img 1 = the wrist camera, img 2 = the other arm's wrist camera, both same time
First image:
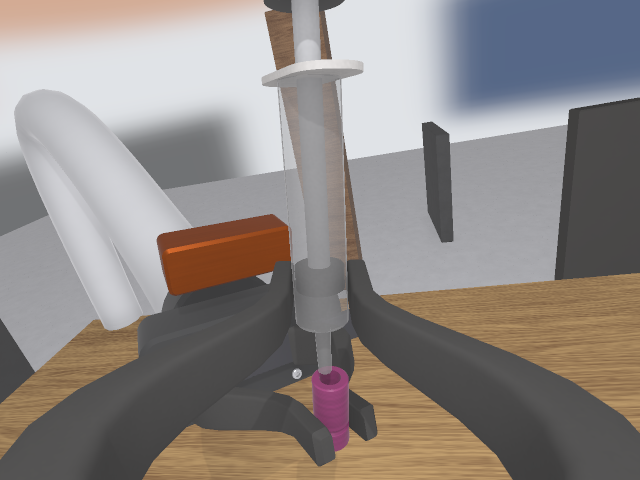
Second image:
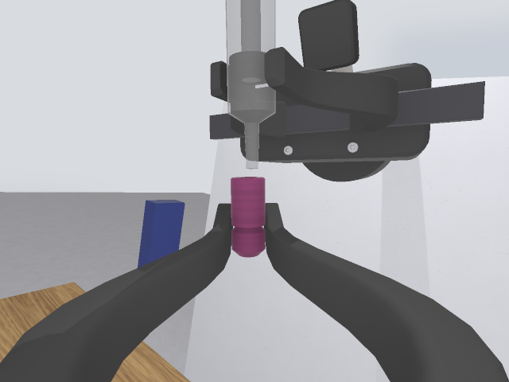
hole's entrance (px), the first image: (330, 377)
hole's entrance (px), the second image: (247, 177)

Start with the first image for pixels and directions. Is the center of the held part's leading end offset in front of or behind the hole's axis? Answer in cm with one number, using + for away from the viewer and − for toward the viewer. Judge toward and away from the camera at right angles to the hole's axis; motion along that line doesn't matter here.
-0.04

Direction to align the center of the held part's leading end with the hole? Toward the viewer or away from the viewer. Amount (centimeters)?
away, 0.04 cm
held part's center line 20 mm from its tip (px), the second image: (251, 100)
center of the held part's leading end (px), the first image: (325, 370)
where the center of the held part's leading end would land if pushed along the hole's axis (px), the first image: (325, 378)

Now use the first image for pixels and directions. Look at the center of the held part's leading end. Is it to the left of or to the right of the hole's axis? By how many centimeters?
left, 0.14 cm

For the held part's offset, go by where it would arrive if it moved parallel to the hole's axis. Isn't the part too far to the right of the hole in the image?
No
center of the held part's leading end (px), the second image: (252, 168)
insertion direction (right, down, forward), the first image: [0.04, 0.94, 0.33]

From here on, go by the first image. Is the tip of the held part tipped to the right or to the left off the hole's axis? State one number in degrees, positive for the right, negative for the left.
+0.9
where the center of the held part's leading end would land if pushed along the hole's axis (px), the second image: (252, 177)
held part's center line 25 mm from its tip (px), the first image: (320, 289)
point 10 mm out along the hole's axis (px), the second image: (247, 144)

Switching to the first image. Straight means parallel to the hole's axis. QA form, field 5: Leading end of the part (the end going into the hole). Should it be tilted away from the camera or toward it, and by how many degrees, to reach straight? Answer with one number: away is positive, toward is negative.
1.8°

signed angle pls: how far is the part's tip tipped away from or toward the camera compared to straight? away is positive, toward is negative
-1.8°

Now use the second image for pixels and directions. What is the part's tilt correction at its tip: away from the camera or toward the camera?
The tip needs 2.0° toward the camera.

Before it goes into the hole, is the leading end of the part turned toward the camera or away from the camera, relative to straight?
away
